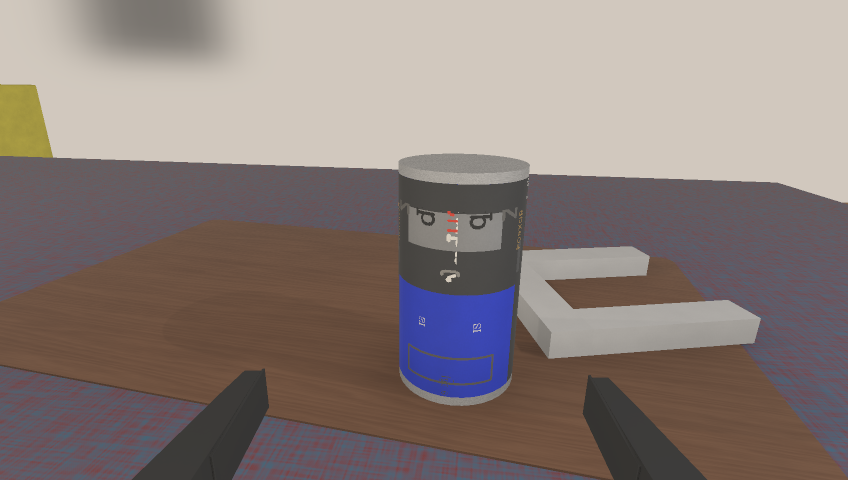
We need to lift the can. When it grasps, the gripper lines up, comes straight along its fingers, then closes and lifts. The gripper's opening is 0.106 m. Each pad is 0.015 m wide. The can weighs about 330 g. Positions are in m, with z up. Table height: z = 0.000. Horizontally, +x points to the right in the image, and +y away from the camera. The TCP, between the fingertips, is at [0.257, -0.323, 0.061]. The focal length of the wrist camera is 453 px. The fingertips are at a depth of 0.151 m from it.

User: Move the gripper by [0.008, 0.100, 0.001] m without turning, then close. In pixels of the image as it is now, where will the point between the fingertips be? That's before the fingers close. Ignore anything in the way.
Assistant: [440, 274]

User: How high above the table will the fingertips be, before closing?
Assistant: 0.062 m

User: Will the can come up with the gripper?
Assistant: Yes
